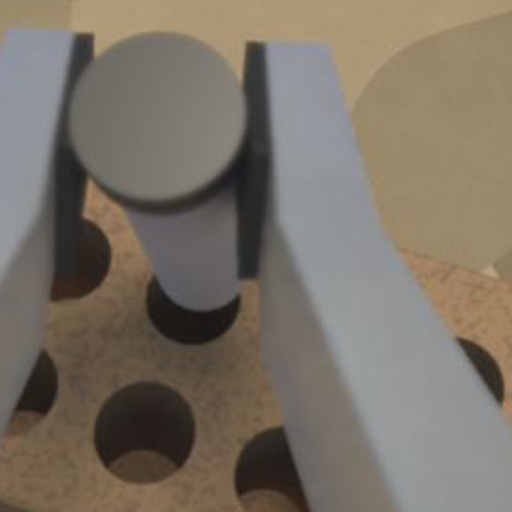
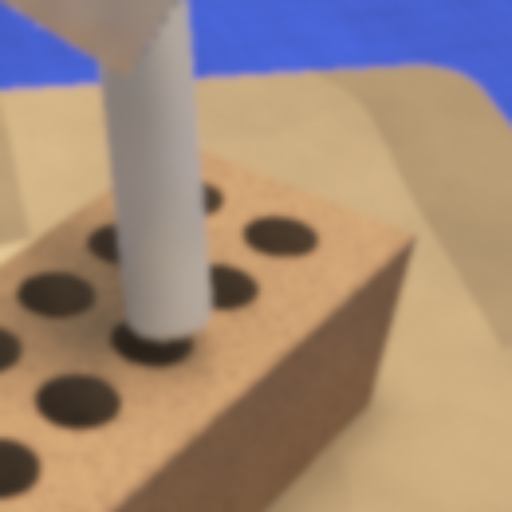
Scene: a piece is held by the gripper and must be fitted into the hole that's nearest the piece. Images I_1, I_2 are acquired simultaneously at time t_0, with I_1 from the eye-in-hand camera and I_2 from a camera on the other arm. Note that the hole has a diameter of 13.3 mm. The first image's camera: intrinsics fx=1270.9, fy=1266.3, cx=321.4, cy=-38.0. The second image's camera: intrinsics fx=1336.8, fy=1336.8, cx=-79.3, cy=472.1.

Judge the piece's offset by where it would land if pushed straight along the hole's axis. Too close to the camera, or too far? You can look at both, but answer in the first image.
Too far.

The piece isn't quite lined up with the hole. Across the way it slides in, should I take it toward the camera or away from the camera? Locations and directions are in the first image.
toward

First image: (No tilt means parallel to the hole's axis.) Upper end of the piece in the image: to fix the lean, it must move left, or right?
right

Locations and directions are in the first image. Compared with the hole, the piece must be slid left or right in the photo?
Left

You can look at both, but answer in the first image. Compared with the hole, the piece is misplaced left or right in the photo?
Right

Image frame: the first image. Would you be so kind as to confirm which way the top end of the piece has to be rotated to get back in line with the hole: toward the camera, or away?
Away
